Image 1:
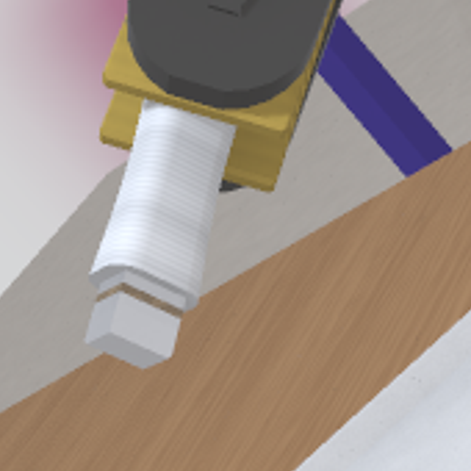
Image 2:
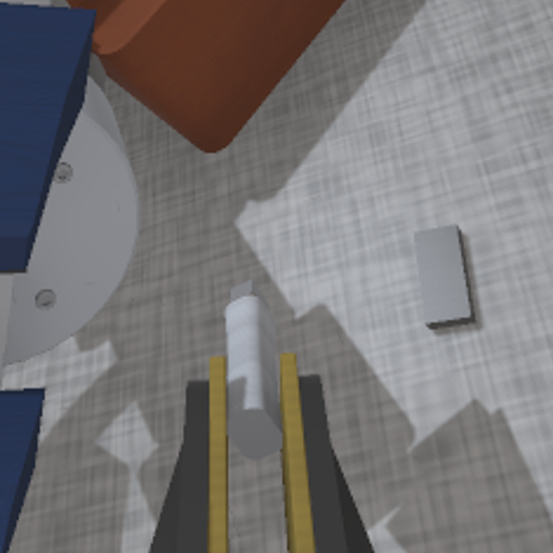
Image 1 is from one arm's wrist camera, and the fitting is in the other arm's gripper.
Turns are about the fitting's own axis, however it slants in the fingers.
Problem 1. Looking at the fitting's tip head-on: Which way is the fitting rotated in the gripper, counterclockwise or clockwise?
clockwise

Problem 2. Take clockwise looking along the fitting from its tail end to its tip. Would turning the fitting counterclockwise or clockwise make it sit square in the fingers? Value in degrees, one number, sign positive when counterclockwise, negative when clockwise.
-29

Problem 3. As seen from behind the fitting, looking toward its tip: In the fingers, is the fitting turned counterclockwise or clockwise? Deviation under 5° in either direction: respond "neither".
counterclockwise
